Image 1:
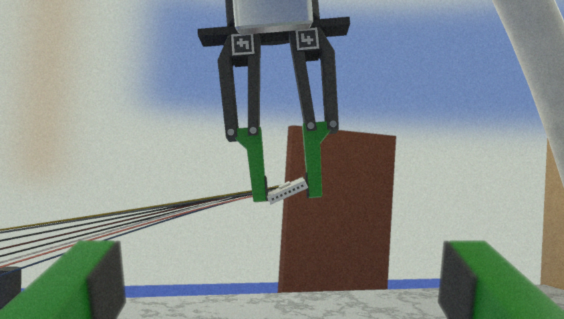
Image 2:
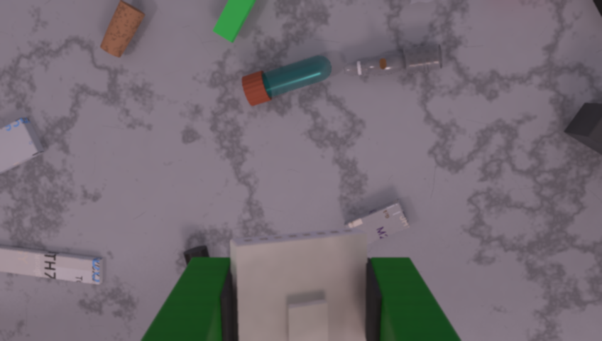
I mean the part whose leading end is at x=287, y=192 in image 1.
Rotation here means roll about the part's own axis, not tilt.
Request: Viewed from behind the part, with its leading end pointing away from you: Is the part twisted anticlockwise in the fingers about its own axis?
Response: no
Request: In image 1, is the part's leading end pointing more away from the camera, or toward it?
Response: toward
